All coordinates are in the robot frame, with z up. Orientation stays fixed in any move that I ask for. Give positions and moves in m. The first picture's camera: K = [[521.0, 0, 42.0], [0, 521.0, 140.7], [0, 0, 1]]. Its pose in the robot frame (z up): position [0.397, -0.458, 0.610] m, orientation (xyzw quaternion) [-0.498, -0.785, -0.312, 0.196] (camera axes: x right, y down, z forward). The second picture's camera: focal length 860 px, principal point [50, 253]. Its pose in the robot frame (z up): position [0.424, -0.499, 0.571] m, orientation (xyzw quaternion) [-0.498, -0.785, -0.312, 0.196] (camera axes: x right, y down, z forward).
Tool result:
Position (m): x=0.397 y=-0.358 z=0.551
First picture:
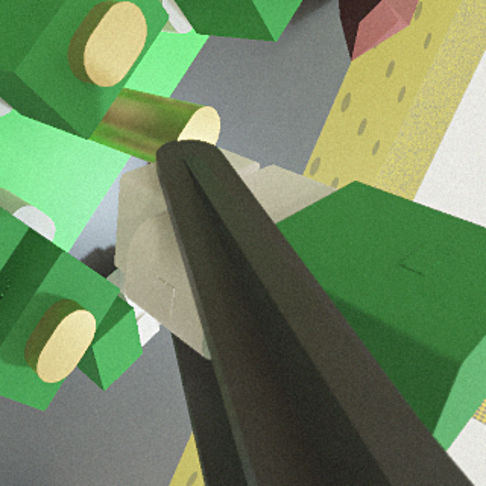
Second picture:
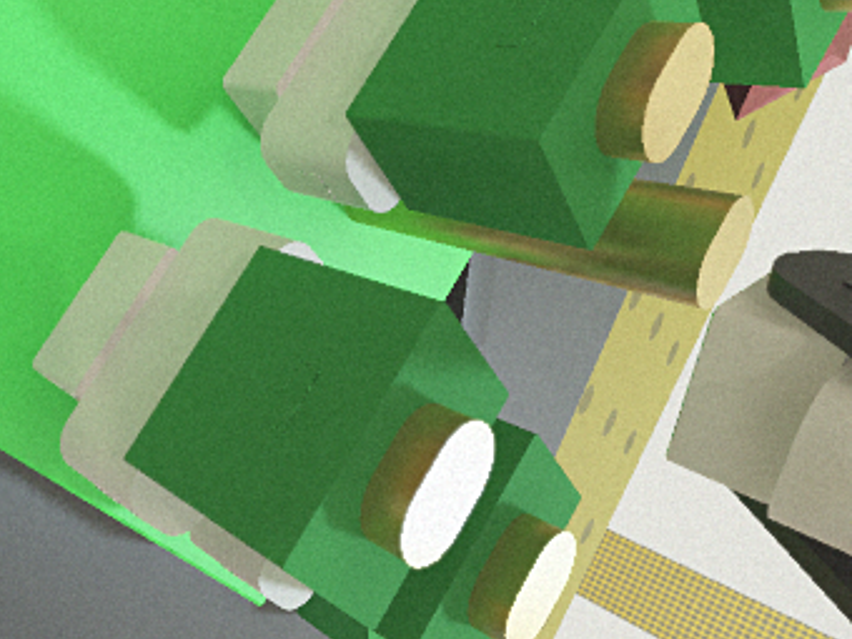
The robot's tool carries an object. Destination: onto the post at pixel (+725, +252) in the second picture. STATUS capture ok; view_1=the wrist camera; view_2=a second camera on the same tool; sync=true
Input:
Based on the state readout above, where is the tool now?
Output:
x=0.397 y=-0.358 z=0.551
